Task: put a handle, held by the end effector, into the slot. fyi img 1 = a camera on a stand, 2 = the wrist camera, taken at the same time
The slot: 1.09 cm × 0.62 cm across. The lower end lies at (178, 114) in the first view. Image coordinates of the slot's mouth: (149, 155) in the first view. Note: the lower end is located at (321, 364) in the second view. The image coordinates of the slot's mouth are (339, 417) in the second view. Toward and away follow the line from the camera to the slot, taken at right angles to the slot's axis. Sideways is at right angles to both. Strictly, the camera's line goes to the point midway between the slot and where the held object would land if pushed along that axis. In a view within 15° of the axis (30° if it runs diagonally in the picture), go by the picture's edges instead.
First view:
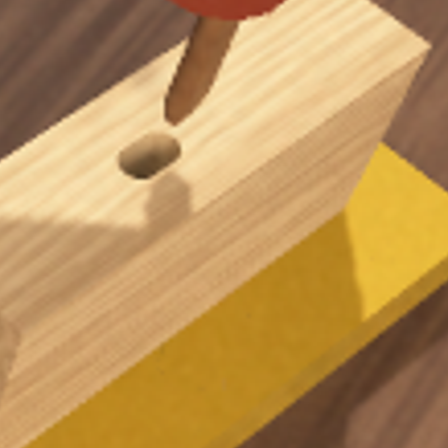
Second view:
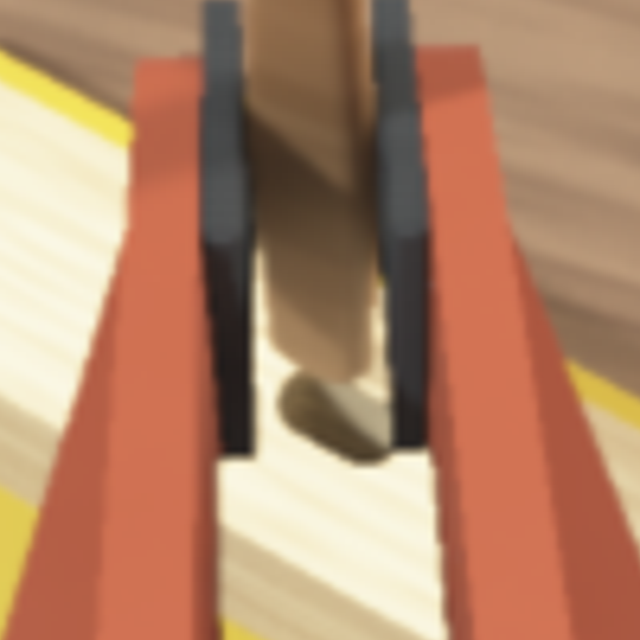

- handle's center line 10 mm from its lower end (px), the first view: (199, 66)
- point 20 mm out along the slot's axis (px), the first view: (185, 62)
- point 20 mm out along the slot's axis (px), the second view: (348, 338)
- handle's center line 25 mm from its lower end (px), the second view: (315, 240)
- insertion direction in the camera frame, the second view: [-0.04, 0.38, 0.92]
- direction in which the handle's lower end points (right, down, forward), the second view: [0.00, 0.40, 0.91]
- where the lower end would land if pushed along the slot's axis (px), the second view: (318, 395)
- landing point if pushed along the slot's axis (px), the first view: (164, 151)
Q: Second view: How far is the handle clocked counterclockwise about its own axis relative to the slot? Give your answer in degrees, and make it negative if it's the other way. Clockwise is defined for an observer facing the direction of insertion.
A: 6
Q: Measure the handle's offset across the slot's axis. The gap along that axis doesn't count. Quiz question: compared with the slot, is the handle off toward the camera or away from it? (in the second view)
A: Away from it
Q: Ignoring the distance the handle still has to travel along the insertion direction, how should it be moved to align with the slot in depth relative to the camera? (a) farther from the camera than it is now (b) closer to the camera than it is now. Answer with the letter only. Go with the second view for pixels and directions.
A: b
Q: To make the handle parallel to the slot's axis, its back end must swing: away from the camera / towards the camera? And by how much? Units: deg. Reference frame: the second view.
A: 1 degree towards
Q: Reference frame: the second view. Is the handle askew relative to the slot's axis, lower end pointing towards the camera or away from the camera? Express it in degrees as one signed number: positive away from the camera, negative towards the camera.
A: -1
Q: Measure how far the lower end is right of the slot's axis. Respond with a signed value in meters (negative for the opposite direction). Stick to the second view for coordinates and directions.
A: -0.002
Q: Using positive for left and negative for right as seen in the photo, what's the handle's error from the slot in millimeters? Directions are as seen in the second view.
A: +2 mm
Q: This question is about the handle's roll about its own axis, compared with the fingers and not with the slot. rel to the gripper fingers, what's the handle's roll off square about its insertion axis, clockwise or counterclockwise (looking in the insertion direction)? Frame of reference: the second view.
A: clockwise
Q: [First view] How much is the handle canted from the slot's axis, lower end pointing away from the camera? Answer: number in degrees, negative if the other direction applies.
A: -2
